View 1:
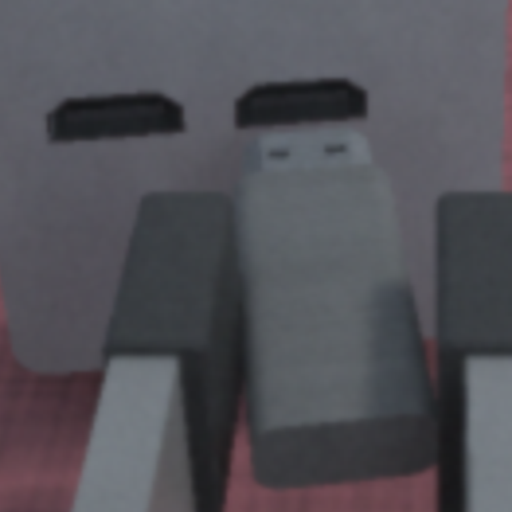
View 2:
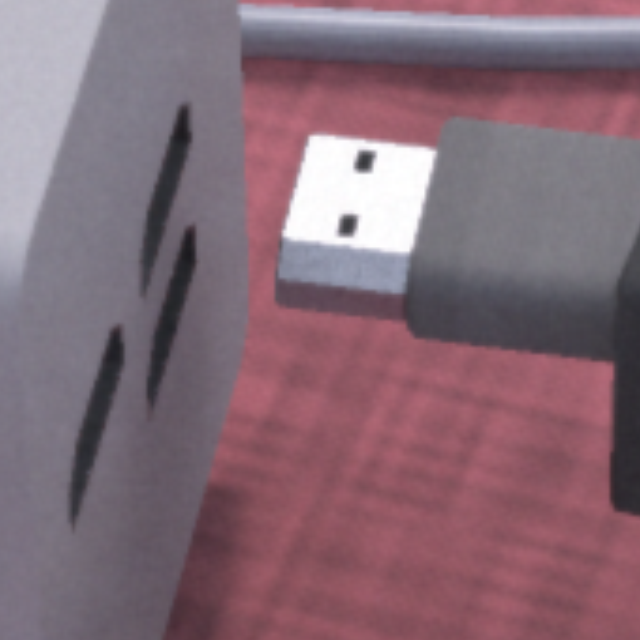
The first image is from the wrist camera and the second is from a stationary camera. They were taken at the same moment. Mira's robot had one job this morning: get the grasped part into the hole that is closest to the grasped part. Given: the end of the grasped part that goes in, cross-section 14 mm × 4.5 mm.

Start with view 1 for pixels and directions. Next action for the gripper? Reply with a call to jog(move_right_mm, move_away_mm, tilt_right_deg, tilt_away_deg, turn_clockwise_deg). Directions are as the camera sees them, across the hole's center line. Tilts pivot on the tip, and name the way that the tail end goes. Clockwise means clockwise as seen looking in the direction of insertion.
jog(0.2, 0.0, 0, 0, 0)
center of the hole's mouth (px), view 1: (301,102)
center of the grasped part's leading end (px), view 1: (304,146)
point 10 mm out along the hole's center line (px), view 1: (307,152)
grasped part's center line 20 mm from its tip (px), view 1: (320,260)
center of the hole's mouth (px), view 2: (165,189)
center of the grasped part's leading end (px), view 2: (294,209)
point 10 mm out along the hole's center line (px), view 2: (311,208)
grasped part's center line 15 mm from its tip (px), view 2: (514,236)
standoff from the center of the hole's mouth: 9 mm
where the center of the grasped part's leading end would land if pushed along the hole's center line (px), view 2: (164,192)
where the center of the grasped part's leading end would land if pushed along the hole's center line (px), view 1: (299,102)
